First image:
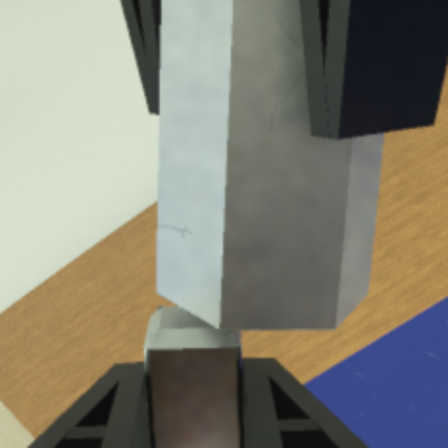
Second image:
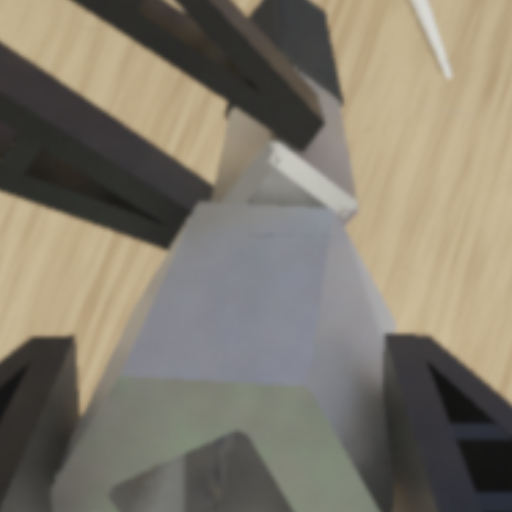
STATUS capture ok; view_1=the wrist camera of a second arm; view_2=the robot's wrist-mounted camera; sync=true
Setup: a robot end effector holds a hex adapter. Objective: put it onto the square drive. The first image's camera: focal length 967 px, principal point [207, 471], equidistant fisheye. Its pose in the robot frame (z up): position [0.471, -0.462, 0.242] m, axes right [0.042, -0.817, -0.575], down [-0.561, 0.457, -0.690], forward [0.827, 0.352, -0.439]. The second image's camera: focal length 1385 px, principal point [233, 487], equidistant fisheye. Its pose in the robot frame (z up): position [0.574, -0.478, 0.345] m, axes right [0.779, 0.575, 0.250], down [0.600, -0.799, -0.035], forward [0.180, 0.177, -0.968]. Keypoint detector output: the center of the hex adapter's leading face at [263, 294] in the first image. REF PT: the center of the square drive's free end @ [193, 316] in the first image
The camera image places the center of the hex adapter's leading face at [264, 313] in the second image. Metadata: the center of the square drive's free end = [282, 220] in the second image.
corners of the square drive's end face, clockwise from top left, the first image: [157, 304], [232, 302], [232, 329], [151, 331]
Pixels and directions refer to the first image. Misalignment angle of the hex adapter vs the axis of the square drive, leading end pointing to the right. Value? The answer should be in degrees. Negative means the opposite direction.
-4
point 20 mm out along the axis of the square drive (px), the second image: [281, 276]
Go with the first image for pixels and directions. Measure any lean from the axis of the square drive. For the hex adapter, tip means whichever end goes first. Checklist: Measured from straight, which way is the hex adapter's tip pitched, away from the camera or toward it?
The tip is pitched 2° away from the camera.
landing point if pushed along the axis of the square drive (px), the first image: [264, 302]
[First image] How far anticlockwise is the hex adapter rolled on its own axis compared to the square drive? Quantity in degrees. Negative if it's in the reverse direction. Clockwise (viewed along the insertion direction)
-24
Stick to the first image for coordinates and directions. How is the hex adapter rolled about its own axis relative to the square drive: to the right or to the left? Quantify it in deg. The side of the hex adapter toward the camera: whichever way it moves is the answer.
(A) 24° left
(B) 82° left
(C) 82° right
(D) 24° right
A
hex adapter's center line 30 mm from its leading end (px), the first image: [276, 77]
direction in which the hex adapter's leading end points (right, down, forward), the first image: [-0.03, 0.85, 0.52]
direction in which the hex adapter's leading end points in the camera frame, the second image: [0.11, -0.48, 0.87]
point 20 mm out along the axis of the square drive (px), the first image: [186, 169]
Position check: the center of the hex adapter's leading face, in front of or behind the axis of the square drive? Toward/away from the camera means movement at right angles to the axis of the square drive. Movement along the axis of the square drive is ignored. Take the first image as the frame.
behind
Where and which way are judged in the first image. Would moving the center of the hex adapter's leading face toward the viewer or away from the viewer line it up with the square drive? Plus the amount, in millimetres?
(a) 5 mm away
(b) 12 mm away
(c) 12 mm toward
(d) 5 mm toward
d
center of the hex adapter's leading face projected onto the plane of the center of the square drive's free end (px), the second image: [264, 309]
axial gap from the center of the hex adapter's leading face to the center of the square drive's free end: 1 mm
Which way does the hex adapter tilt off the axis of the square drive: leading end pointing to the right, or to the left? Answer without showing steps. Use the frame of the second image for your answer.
right
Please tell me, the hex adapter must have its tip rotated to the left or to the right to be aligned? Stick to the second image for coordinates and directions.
To the left.
